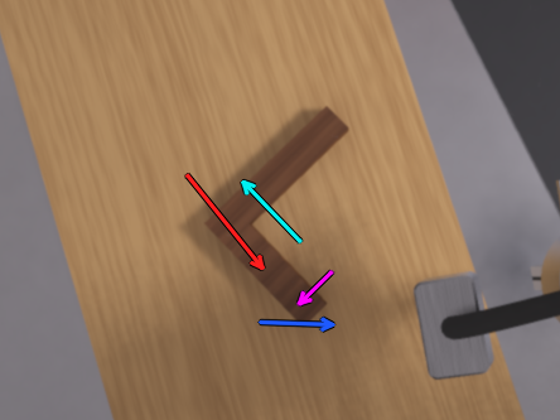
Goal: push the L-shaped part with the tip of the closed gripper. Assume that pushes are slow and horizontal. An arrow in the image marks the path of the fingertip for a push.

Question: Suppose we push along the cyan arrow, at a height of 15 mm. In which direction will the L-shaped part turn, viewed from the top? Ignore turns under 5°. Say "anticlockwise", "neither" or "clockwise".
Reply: neither
